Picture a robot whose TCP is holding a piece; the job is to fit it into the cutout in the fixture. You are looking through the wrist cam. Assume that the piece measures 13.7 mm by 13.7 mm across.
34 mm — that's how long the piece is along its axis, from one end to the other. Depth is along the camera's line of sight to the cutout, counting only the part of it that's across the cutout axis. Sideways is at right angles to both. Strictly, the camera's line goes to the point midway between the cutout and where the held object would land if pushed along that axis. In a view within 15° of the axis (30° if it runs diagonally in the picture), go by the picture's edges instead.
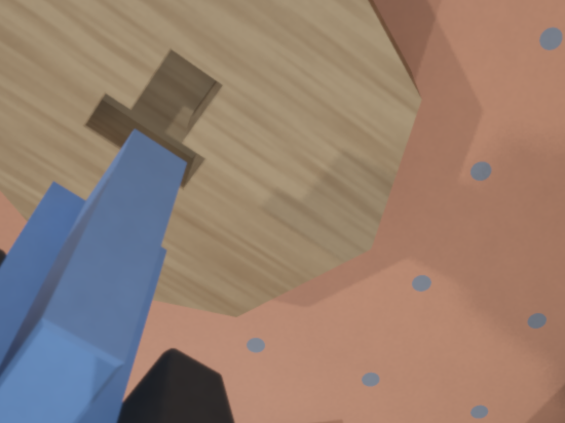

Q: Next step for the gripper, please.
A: It's lined up and straight, so guide it straight in.

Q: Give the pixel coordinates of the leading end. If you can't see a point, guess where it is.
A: x=127, y=193

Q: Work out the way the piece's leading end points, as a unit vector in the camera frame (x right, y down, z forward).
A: [0.00, -0.51, 0.86]

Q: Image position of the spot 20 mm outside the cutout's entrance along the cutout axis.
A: x=139, y=178

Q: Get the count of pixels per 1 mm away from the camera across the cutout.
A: 7.1

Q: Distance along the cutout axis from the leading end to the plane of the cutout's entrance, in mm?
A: 25 mm

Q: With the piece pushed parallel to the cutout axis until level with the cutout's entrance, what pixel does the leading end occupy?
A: x=162, y=110
